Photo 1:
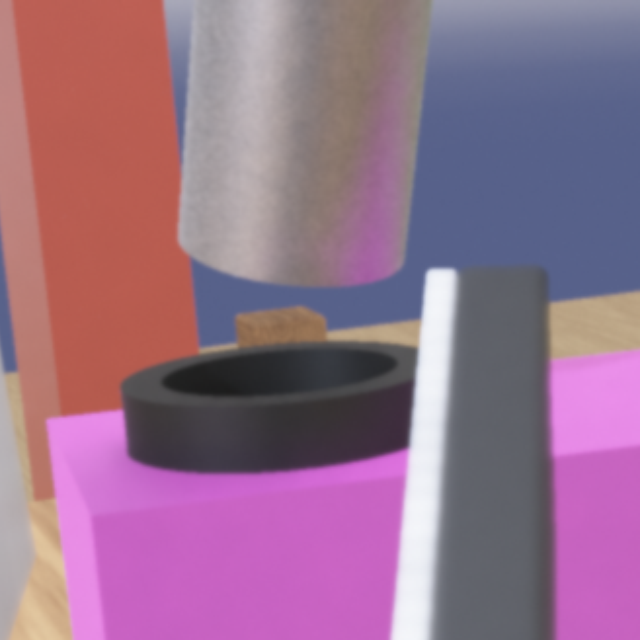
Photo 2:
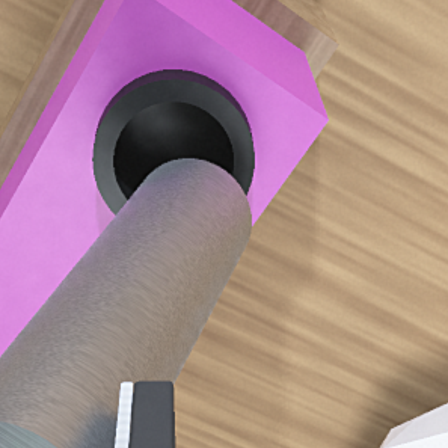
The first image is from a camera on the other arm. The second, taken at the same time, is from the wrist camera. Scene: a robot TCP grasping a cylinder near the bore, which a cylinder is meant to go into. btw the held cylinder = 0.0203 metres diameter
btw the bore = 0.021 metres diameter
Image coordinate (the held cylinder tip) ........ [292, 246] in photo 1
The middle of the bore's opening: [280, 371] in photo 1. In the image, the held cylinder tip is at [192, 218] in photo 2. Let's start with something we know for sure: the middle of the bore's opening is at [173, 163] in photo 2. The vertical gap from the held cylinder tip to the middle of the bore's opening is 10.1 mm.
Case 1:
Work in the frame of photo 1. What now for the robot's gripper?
Swing the cylinder's tail end 10° to the left and 11° further from the camera, pivoting on its leading end. Shift the cylinder 2 mm to the left and 6 mm nearer to the camera. Then push it straight in.
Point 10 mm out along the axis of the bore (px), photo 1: [269, 259]
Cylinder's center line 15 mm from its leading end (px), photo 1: [306, 84]
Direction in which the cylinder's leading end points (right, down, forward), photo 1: [-0.13, 0.90, 0.42]
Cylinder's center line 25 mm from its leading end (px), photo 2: [151, 280]
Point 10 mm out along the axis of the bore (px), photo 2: [173, 184]
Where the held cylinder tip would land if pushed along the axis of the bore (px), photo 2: [192, 195]
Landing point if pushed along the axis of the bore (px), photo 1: [301, 356]
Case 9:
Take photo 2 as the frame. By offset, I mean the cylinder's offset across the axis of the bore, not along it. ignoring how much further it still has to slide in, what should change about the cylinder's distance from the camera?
make it closer
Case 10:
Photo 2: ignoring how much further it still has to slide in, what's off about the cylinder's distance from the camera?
it's too far
